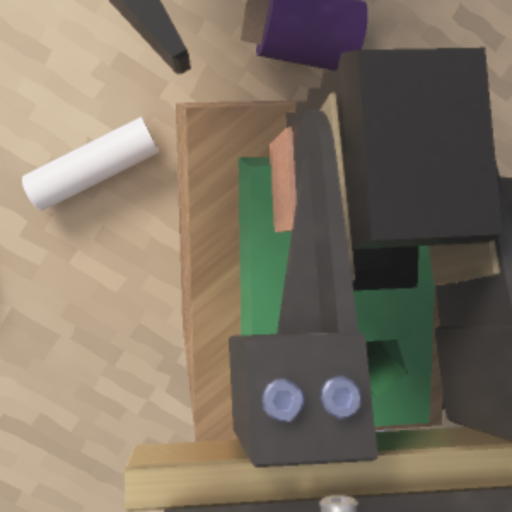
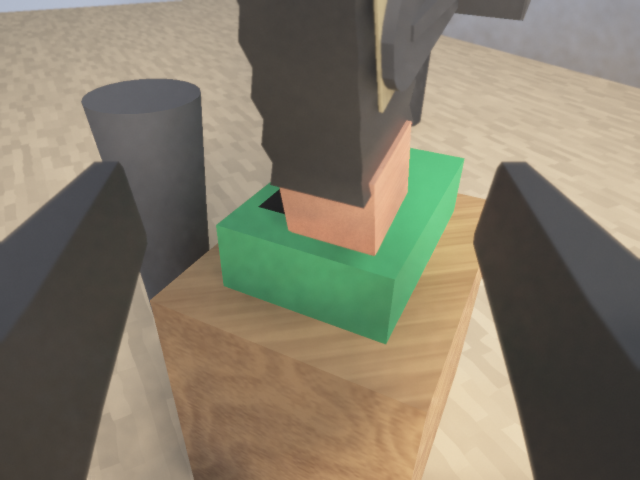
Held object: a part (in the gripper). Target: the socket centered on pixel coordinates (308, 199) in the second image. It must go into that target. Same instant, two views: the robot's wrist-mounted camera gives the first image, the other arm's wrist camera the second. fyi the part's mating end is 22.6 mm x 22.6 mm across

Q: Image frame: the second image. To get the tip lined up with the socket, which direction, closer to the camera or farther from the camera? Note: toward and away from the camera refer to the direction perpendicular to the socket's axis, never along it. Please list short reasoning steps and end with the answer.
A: The second image: tip at [349, 213], socket at [308, 199]
The first image: tip at [314, 186], socket at [380, 251]
Let g be the gap along the axis, d the offset away from the second image's camera, and s the offset to the right in the second image
s ≈ 11.7 mm
In the second image it looks -3.7 mm out along the axis: 0.87 g + 0.49 d - 0.02 s = -3.7
In the first image it looks -22.7 mm out along the axis: 0.44 g + 0.79 d - 0.44 s = -22.7
Solving: g = 12.4 mm, d = -29.1 mm
Answer: farther
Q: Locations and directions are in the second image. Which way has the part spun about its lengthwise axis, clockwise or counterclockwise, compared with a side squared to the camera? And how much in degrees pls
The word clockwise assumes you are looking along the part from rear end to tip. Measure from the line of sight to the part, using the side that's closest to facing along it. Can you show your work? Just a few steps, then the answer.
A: Across its tip, its midline runs from [311, 204] to [389, 224]
Square to the camera, that would run from [306, 217] to [392, 210]
So it's rolled about 26° clockwise
Answer: clockwise, 26 deg
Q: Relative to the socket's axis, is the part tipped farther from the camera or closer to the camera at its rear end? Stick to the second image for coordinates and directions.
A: closer
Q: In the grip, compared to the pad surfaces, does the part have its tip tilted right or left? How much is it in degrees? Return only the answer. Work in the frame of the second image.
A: right, 1 deg
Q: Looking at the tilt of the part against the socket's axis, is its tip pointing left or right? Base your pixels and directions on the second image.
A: right
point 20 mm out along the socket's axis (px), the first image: [409, 271]
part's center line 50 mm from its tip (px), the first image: [388, 157]
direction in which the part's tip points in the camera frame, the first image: [-0.07, 0.10, 0.99]
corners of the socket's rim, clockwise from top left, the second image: [257, 206], [293, 176], [355, 191], [325, 225]
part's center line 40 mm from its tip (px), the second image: [339, 64]
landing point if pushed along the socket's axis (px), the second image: [346, 254]
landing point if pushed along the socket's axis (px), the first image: [302, 179]
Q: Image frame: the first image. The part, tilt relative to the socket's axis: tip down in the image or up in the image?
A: down
